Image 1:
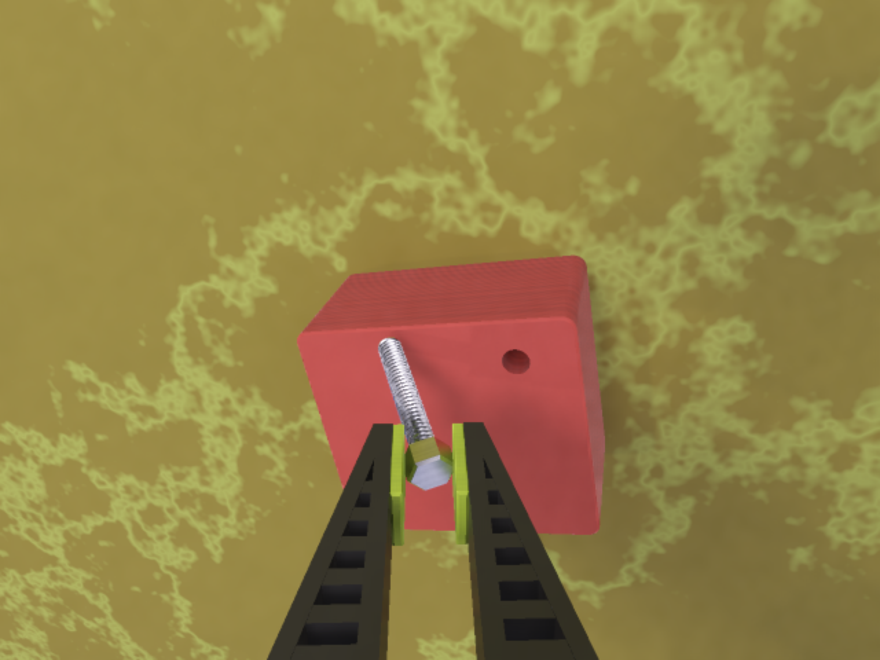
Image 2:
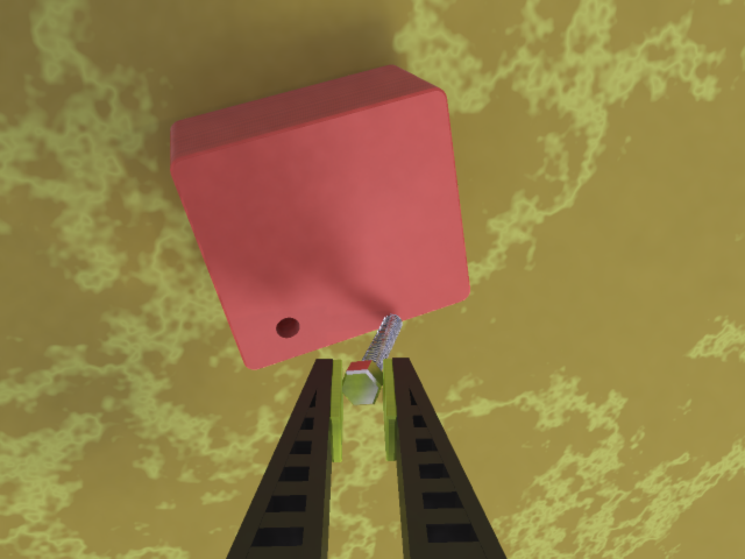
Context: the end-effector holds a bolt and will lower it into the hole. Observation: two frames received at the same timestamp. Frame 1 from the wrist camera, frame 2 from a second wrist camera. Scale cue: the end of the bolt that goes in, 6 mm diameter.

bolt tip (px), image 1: (389, 345)
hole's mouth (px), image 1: (516, 361)
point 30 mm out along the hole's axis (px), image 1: (495, 434)
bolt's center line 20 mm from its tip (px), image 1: (407, 400)
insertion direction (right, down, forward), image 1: [0.24, -0.47, 0.85]
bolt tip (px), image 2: (393, 322)
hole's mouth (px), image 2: (287, 327)
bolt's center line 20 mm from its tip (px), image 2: (379, 349)
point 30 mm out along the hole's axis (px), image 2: (307, 390)
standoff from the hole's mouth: 3.0 mm
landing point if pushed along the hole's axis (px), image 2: (390, 317)
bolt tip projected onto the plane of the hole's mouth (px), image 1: (392, 340)

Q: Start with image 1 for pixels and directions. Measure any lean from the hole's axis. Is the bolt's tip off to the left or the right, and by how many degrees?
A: The left, 31°

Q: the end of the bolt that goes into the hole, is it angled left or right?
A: left
